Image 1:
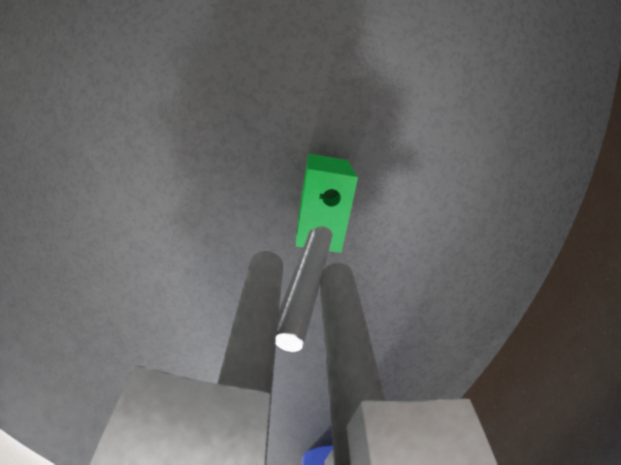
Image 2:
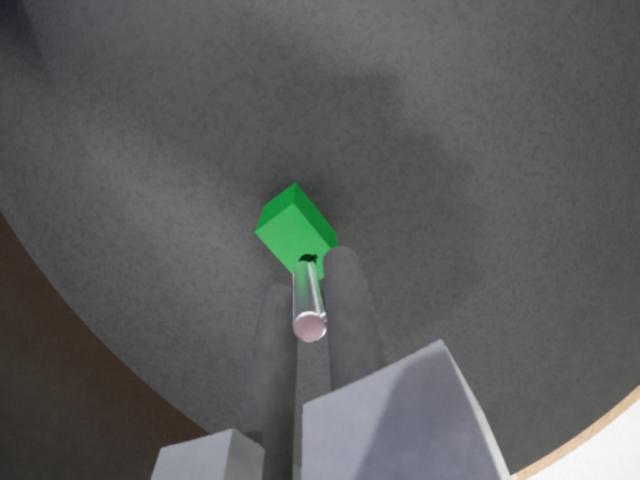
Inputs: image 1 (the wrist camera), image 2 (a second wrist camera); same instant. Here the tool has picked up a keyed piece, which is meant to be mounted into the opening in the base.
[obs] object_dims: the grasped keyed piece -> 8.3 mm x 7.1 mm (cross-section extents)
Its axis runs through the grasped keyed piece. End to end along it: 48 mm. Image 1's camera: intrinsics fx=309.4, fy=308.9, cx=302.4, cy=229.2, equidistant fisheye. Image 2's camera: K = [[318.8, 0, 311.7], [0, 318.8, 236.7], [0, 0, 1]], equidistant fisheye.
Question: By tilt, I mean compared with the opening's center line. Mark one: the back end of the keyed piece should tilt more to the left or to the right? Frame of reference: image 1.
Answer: right
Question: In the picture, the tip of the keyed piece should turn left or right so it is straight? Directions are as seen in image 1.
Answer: left
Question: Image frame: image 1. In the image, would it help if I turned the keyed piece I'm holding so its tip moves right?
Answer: No
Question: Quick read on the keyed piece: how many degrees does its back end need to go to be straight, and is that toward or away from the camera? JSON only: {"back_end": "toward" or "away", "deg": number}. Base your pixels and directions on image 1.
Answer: {"back_end": "toward", "deg": 7}
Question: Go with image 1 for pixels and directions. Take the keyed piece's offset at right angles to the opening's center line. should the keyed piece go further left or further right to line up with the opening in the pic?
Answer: further right
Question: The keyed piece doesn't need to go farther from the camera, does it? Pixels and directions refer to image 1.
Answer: No, it doesn't.
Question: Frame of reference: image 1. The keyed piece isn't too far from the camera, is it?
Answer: Yes, it is.
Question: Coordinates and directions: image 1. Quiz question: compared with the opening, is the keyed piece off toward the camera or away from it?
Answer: Away from it
